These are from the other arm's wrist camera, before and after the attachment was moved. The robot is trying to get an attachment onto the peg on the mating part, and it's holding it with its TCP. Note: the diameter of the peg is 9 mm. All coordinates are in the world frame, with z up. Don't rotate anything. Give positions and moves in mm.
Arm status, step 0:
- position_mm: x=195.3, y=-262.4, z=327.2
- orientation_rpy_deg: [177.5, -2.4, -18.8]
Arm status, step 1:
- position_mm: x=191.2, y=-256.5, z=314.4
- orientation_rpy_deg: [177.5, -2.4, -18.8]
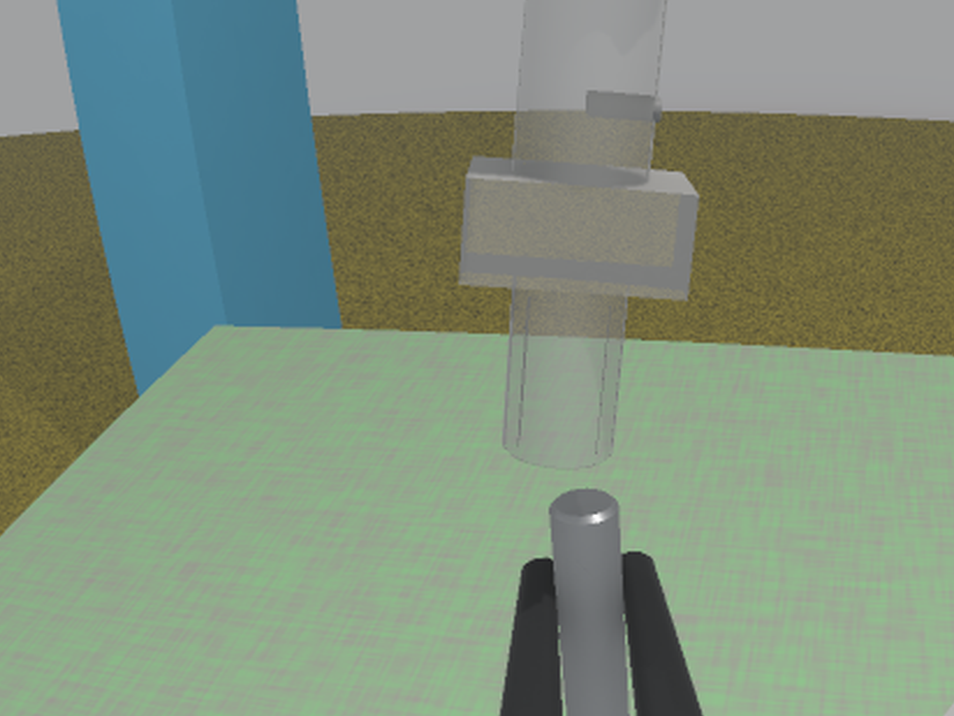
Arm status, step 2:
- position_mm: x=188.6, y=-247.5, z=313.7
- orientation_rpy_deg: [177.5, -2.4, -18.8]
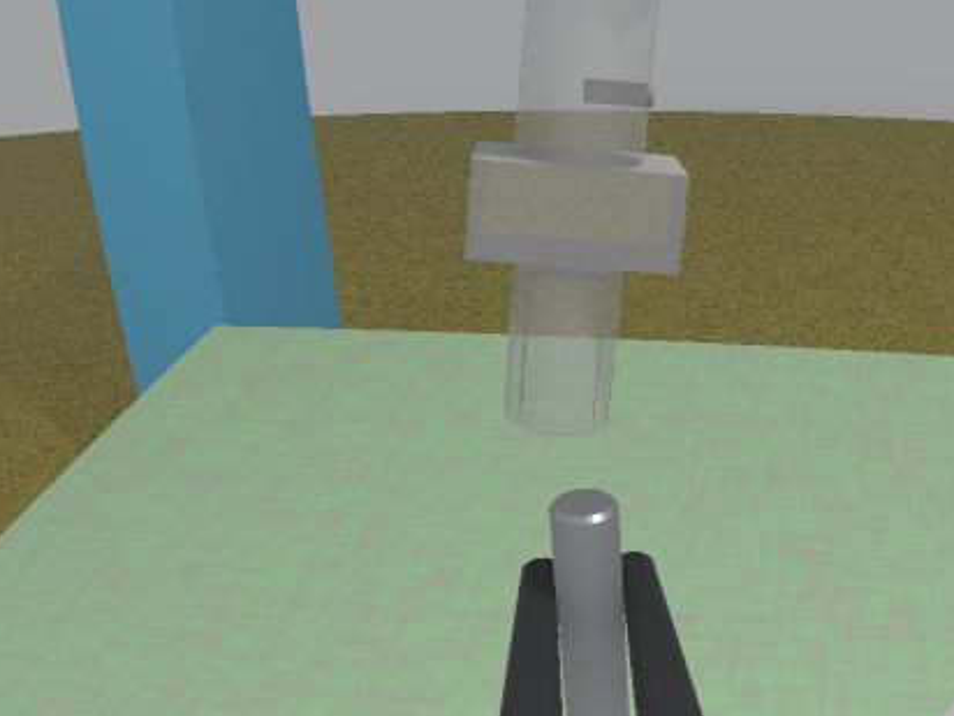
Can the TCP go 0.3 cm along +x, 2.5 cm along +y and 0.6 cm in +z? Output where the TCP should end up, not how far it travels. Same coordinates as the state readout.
x=191.6, y=-222.5, z=319.7

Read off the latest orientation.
[177.5, -2.4, -18.8]

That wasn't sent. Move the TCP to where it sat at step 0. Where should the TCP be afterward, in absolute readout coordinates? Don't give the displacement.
x=195.3, y=-262.4, z=327.2
